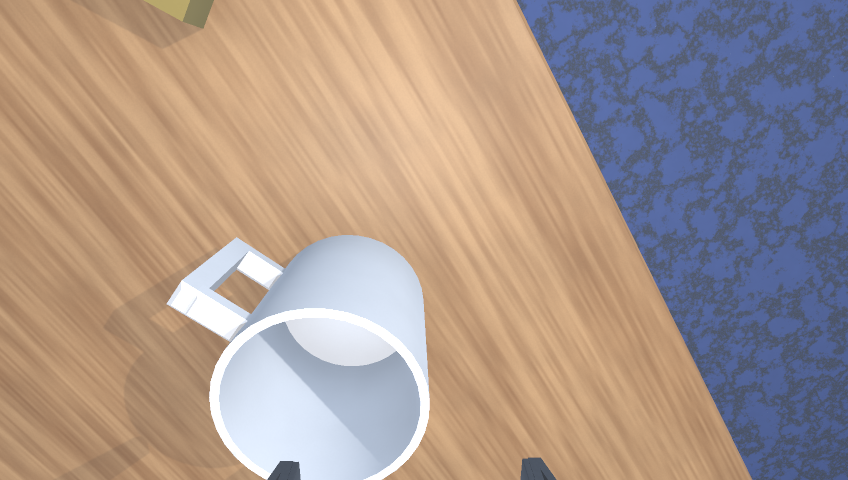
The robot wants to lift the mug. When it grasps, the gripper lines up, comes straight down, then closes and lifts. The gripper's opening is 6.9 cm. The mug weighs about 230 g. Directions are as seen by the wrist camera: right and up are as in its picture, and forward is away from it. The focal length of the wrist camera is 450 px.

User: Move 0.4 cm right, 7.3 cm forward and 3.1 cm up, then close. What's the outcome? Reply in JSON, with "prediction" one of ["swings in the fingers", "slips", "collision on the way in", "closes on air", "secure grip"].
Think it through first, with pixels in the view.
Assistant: Open fingertips: [352, 328] and [497, 328]
Their height above the table: 4.1 cm
Way in: clear.
The fingers overlap it by 4.8 cm from their tips.
Width at the pads: 0.5 cm
Once gripped, the pads press on it head-on.
Weight: about 230 g
Center of mass: [330, 331], 4.4 cm horizontally from the middle of where it's gripped
The pads can hold that.
Answer: {"prediction": "secure grip"}

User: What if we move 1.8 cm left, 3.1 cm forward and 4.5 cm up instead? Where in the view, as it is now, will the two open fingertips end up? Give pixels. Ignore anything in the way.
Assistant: [275, 314] and [455, 313]

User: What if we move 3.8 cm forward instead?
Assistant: [326, 424] and [500, 422]

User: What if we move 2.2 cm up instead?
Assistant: [300, 403] and [520, 400]

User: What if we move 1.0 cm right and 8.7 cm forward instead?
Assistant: [367, 384] and [503, 383]
